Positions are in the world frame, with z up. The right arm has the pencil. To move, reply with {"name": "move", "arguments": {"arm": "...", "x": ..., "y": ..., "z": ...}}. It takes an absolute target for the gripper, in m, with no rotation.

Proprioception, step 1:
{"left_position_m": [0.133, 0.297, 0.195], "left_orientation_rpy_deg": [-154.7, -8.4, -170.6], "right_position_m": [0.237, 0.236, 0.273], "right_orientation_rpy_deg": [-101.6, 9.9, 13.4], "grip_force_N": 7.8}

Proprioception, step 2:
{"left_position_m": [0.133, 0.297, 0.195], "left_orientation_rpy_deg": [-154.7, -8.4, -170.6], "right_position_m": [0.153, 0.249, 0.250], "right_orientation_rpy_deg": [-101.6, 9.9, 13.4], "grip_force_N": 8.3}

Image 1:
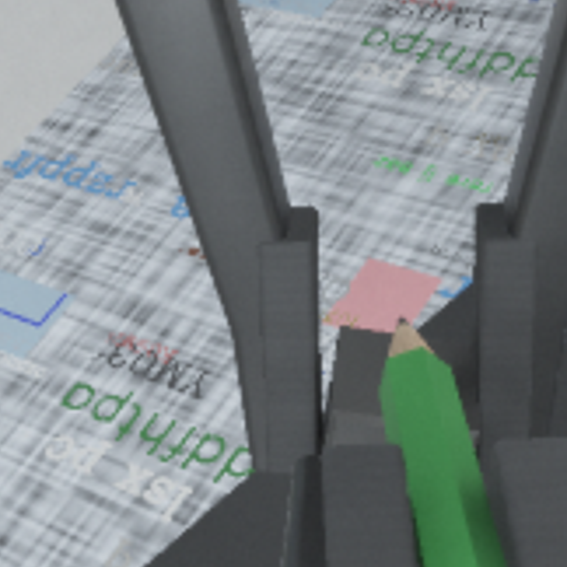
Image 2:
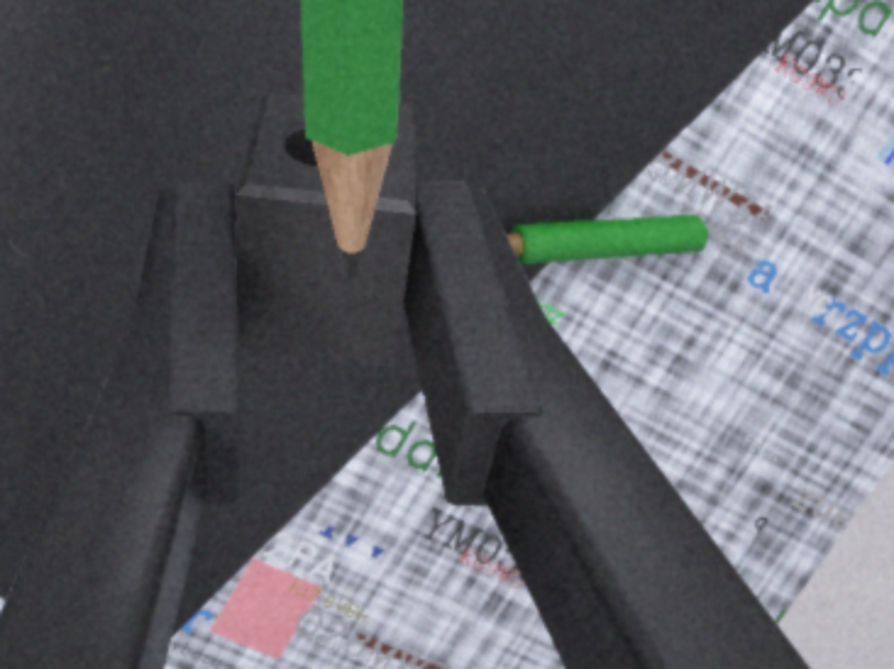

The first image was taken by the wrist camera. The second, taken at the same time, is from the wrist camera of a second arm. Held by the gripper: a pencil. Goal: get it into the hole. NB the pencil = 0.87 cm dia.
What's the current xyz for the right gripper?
[0.153, 0.249, 0.250]
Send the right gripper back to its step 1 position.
{"name": "move", "arguments": {"arm": "right", "x": 0.237, "y": 0.236, "z": 0.273}}
